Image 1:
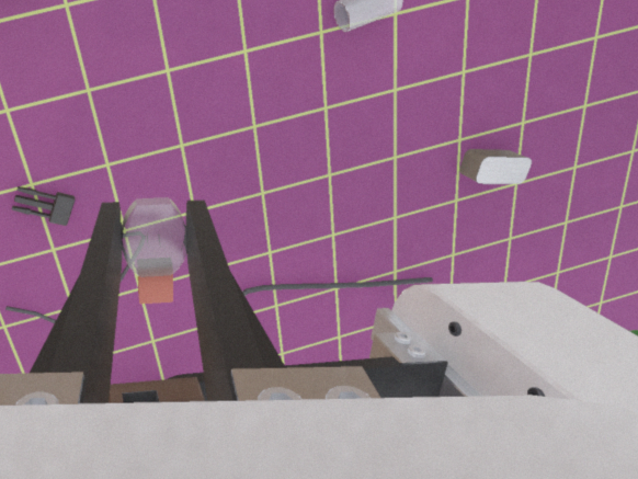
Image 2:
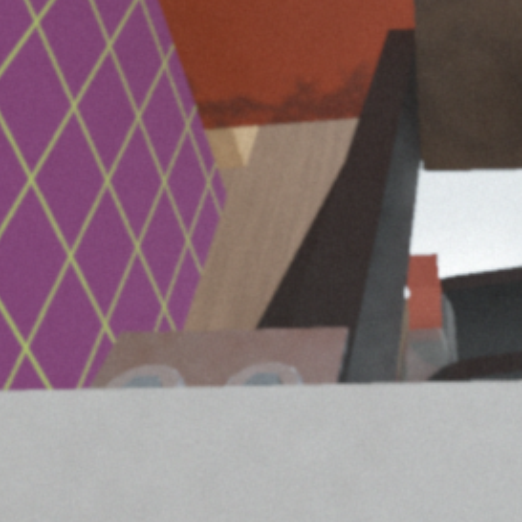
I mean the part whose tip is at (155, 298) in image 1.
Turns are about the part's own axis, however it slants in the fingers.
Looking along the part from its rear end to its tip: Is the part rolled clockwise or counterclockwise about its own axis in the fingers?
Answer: counterclockwise
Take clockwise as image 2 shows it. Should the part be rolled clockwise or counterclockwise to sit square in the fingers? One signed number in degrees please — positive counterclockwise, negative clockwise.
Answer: 4
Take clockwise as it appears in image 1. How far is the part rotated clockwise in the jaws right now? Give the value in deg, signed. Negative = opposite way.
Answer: -4
